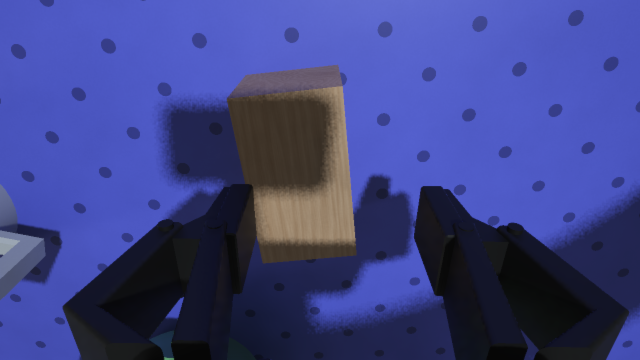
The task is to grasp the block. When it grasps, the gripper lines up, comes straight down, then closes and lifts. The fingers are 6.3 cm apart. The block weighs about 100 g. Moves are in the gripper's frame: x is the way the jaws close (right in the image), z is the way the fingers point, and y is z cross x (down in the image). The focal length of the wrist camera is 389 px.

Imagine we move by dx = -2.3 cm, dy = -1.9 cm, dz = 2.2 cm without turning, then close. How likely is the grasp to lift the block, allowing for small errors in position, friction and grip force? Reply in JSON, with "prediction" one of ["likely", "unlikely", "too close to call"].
{"prediction": "too close to call"}

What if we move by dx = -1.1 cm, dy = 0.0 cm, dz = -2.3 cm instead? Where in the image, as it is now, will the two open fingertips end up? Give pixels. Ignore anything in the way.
(212, 247) and (400, 249)

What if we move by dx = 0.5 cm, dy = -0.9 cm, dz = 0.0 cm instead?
(265, 192) and (431, 194)
